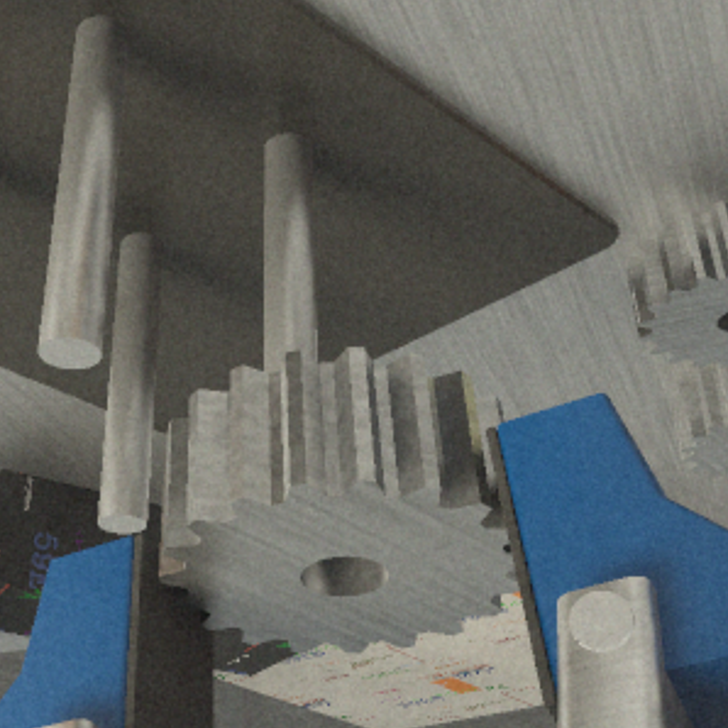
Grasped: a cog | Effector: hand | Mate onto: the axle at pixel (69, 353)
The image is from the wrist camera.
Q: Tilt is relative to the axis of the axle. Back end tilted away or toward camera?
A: toward
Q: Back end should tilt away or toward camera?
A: away
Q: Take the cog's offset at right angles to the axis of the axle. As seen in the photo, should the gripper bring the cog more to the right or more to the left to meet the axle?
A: It should bring it more to the left.
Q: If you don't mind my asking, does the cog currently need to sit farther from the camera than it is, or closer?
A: farther
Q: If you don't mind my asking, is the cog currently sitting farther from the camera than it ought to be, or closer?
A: closer
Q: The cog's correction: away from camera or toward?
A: Away from the camera.
